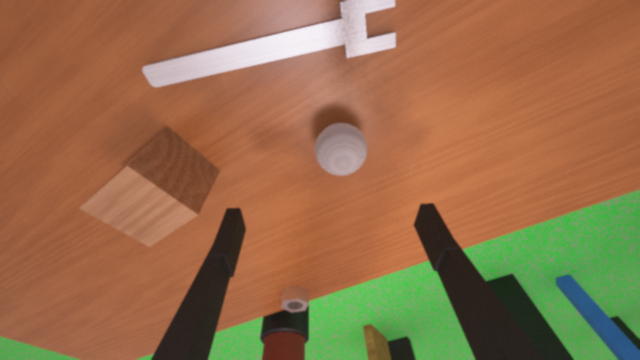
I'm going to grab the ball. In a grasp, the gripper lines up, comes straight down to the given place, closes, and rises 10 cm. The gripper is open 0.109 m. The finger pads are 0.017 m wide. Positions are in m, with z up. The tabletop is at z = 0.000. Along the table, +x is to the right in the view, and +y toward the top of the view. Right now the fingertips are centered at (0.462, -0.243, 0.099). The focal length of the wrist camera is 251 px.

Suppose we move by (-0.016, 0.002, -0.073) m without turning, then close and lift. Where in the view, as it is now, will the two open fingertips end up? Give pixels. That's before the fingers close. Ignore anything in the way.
(242, 155) and (370, 152)

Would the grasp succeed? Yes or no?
Yes
